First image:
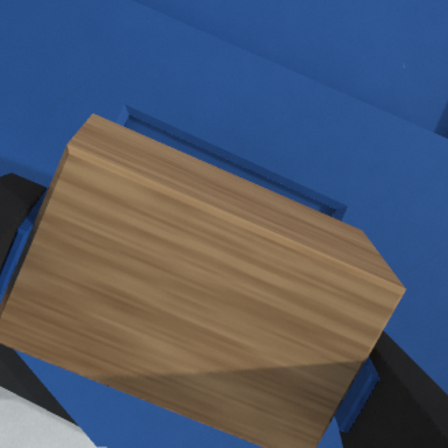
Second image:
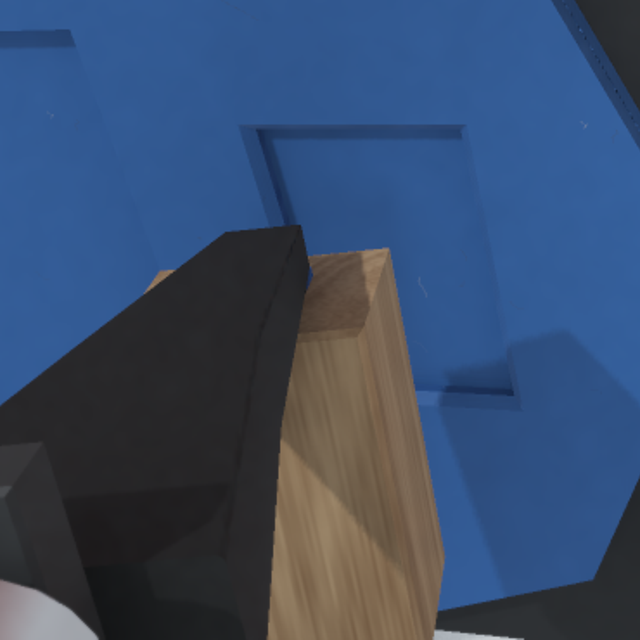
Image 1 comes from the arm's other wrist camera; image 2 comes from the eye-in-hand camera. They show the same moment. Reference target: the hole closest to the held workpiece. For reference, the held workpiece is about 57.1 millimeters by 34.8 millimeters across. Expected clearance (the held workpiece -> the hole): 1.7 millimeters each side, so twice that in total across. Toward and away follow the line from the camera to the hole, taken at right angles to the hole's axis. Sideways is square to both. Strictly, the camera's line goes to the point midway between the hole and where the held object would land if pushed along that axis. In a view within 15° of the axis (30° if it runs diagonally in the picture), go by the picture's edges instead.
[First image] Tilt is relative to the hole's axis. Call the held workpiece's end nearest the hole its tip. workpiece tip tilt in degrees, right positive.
-3
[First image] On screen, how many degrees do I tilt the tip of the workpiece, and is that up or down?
16°, down
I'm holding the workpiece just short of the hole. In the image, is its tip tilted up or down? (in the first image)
Up
